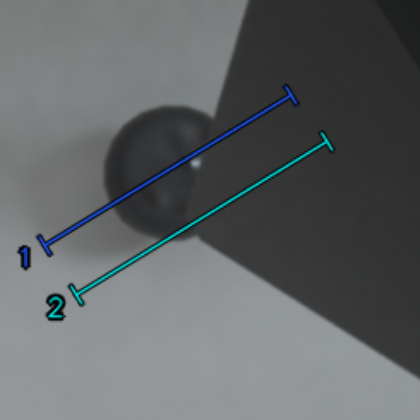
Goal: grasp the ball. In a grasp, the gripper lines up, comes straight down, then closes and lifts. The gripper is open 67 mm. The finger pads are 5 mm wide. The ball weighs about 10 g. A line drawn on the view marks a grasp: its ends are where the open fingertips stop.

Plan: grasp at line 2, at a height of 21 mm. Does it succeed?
No.
